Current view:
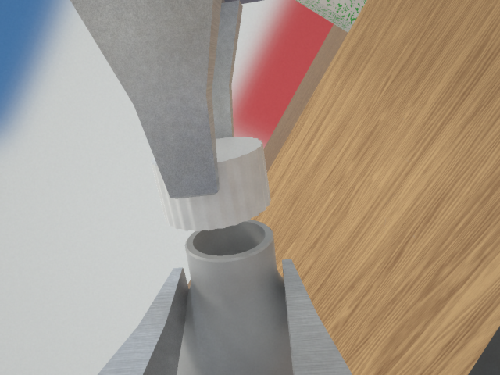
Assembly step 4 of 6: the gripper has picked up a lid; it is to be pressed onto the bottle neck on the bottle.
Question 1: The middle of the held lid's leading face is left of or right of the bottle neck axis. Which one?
Left
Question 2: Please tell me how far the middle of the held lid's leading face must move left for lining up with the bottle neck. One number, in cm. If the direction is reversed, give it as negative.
-0.25
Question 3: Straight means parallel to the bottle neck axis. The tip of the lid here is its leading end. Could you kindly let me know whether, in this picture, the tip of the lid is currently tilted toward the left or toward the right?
The tip is tilted toward the right.
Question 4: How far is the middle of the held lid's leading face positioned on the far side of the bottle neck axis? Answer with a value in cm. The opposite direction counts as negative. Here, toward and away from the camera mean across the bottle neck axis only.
+0.16
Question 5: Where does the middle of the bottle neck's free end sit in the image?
(229, 236)
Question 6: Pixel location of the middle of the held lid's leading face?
(218, 206)
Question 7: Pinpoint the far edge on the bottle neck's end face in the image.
(226, 219)
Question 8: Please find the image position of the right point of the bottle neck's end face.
(270, 230)
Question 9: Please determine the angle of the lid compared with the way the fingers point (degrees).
1 deg
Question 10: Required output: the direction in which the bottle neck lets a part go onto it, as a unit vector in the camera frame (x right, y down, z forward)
[0.11, 0.94, 0.33]
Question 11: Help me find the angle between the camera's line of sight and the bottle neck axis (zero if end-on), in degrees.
63 deg
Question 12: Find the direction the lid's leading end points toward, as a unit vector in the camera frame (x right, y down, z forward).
[0.15, 0.93, 0.32]
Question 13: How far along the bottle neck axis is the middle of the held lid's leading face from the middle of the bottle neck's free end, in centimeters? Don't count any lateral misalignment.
1.22 cm
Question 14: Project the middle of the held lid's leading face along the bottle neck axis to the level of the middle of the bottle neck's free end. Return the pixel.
(222, 235)
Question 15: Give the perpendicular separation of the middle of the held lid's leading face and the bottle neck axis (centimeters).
0.30 cm
